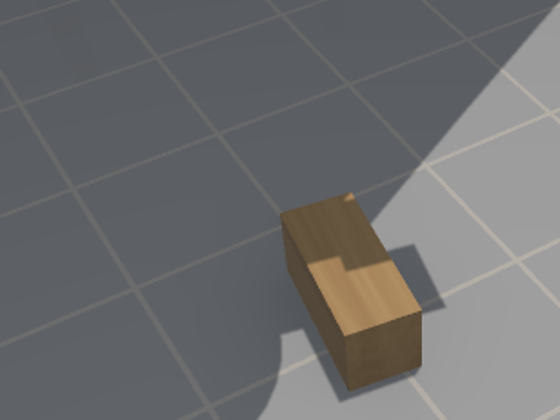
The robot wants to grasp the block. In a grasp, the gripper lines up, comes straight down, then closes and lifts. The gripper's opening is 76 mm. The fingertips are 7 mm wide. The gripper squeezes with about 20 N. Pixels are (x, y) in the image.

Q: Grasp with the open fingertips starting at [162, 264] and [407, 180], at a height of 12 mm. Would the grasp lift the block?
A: No.
